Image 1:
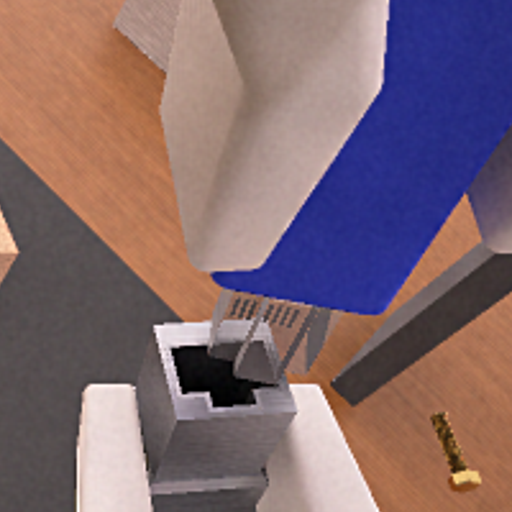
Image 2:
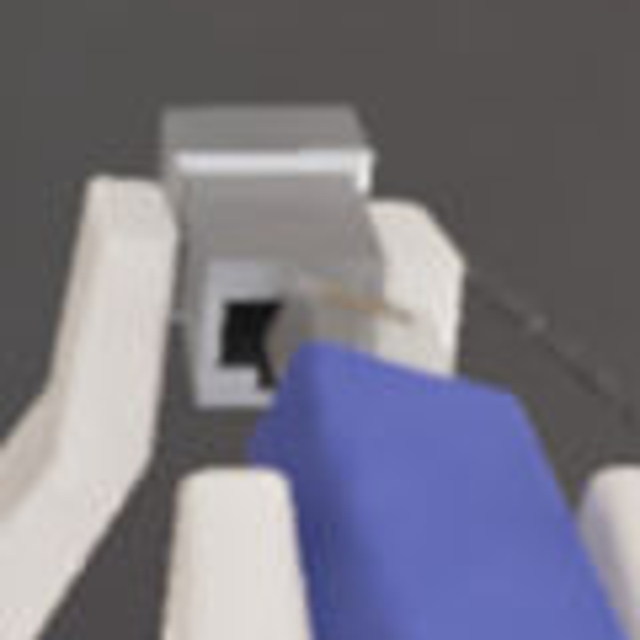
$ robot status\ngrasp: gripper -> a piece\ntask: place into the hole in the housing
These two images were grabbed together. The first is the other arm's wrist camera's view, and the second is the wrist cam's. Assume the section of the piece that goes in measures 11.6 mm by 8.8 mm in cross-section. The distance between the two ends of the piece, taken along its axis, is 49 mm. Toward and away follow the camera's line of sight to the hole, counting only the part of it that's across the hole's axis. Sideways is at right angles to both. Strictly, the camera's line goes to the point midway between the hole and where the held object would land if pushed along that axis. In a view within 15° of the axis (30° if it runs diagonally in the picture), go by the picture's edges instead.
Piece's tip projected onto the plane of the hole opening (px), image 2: [343, 315]
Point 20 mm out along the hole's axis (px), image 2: [329, 473]
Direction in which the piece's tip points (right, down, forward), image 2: [-0.01, -0.57, 0.82]
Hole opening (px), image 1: [223, 366]
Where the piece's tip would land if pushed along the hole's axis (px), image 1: [253, 352]

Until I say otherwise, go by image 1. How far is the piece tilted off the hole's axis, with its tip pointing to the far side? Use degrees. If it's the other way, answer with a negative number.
0
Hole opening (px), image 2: [290, 334]
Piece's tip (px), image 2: [346, 325]
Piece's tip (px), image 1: [257, 345]

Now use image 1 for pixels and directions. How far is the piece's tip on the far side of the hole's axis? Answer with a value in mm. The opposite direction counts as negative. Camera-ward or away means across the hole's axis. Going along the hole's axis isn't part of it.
4

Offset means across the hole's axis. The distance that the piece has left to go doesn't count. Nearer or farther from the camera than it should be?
farther

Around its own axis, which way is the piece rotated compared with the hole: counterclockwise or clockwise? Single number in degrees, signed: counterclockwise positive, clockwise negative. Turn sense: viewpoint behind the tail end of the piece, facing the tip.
-19

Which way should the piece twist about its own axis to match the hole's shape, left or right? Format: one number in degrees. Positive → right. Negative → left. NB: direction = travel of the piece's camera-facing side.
19
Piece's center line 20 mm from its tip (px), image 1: [313, 230]
